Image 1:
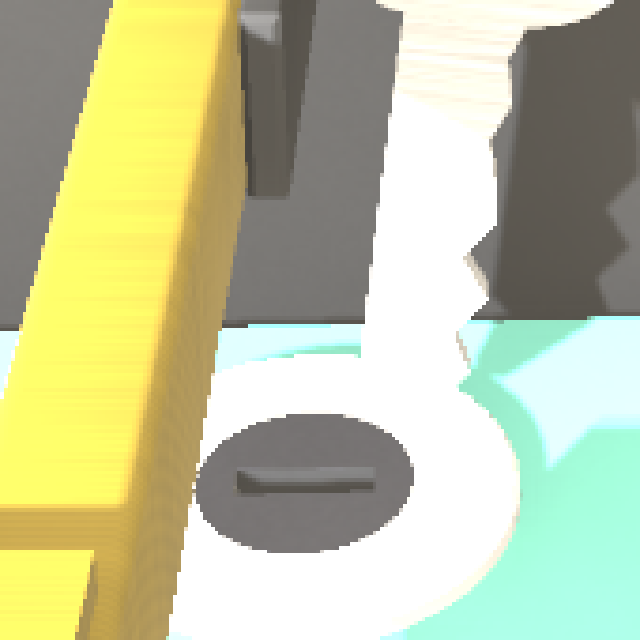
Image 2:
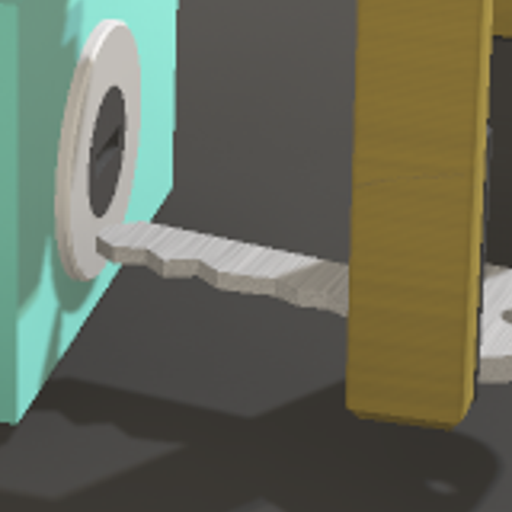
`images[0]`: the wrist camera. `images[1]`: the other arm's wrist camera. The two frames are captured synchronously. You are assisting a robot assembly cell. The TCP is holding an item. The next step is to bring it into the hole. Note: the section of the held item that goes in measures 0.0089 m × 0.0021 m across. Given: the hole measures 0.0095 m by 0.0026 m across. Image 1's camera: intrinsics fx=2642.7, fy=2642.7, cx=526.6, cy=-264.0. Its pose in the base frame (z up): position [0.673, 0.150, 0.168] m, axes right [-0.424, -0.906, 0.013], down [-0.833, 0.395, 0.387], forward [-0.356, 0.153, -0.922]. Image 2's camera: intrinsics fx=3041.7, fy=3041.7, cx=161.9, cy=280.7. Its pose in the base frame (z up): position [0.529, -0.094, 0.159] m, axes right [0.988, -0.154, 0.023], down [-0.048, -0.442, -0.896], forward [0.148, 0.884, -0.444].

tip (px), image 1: [419, 395]
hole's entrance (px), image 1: [304, 481]
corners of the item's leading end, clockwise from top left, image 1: [401, 384], [438, 388], [438, 406], [400, 402]
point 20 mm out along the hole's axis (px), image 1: [289, 230]
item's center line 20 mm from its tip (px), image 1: [452, 149]
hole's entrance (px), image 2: [107, 151]
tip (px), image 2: [100, 239]
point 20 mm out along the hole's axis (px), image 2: [282, 174]
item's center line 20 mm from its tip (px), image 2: [270, 276]
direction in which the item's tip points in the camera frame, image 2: [-0.92, -0.20, 0.35]
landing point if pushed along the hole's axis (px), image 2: [86, 237]
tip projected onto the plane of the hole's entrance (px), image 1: [420, 414]
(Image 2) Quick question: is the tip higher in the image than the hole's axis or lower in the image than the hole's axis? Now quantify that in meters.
0.0096 m lower
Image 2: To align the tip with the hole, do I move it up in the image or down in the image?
up
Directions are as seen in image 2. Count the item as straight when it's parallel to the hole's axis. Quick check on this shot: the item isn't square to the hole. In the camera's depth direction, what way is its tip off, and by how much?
Away from the camera, 7°
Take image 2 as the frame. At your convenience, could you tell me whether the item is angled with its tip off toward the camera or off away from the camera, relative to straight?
Away
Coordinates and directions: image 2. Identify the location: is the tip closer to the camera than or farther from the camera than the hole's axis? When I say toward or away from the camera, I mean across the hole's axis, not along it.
closer
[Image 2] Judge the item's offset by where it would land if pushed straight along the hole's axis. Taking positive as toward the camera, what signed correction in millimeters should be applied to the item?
-3.9 mm
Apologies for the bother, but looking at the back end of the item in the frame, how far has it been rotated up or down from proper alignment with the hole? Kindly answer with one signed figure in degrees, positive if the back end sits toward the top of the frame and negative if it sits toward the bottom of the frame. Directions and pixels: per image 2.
-4°
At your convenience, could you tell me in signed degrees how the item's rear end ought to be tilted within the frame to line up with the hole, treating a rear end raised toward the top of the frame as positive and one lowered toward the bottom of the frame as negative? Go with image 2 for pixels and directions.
+4°
